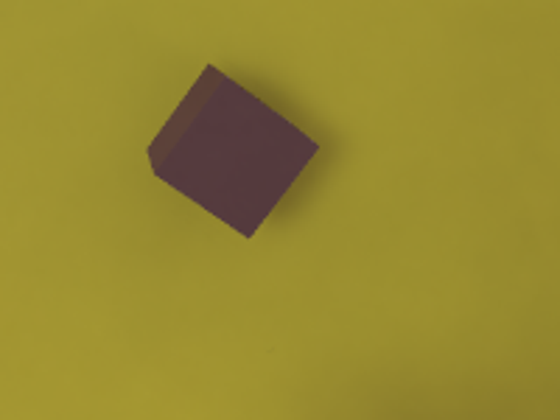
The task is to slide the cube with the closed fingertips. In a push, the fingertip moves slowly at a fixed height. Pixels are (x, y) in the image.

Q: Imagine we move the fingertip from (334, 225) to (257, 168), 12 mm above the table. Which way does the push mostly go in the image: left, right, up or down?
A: left

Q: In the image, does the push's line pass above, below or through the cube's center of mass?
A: Through it

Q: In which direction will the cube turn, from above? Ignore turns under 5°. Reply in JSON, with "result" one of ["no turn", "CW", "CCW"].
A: {"result": "no turn"}
